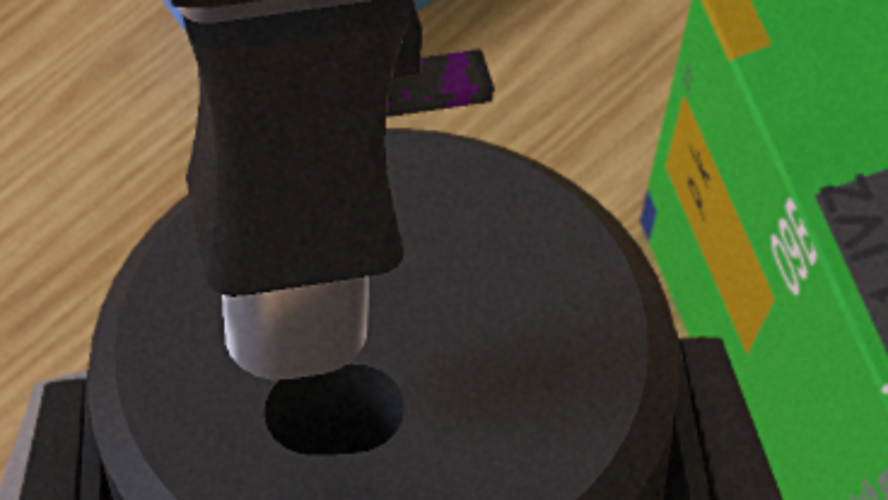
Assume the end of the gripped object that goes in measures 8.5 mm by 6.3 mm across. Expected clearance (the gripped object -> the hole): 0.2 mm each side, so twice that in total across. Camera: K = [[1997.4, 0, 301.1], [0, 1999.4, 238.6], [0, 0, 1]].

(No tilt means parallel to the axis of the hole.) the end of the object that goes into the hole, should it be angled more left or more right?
right

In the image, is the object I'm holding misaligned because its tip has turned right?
No

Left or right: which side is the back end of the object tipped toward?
Right

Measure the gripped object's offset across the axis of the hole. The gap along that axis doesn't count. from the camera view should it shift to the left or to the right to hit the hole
to the right

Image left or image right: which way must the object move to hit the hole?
Image right

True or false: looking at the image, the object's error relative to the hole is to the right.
False

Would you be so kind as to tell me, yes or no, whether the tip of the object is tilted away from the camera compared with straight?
No

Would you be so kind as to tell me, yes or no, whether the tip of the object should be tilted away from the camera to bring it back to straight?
Yes

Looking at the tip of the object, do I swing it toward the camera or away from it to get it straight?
Away

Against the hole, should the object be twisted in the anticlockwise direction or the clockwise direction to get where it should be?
clockwise
